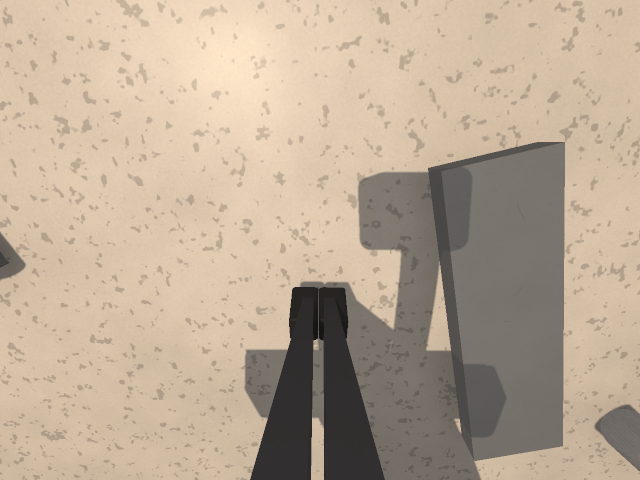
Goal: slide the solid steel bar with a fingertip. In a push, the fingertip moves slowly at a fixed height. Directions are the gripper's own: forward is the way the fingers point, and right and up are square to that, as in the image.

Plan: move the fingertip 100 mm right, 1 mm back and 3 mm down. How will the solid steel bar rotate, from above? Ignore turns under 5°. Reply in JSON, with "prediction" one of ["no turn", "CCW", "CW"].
{"prediction": "CW"}
